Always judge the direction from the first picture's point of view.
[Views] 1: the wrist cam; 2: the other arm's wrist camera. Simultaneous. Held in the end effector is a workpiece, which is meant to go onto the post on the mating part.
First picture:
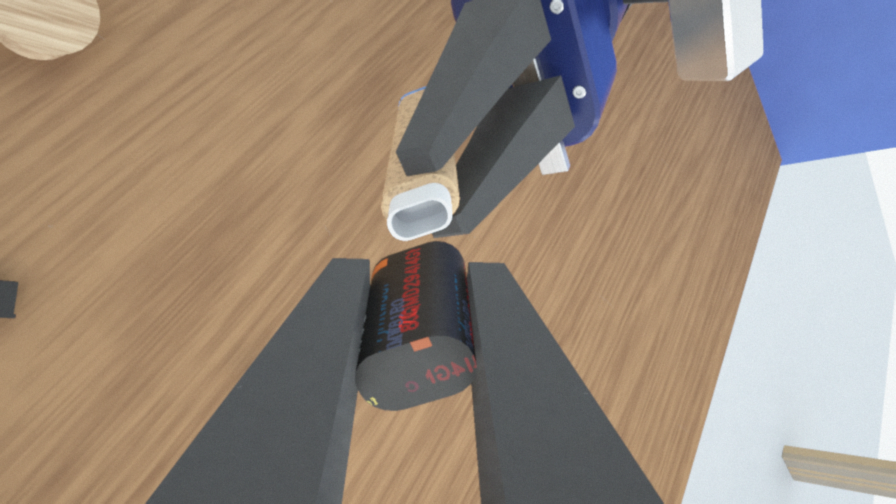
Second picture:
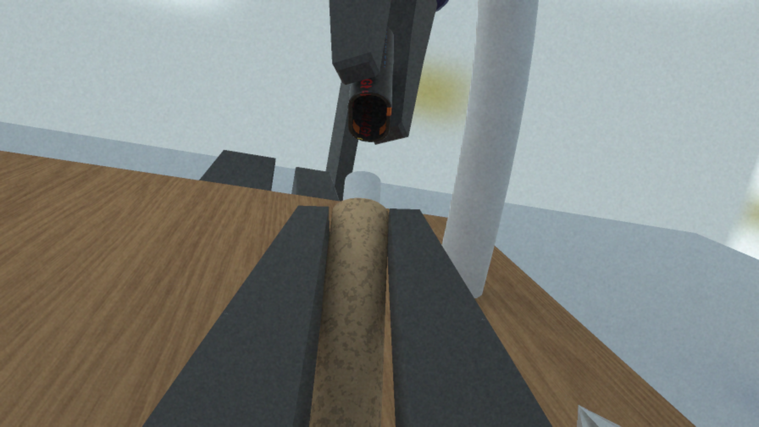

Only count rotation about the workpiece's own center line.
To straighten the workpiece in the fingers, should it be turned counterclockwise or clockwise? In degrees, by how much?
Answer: clockwise, 22 deg
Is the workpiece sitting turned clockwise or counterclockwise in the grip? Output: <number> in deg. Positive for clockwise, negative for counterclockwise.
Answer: -22
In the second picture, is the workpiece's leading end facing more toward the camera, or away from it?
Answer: toward
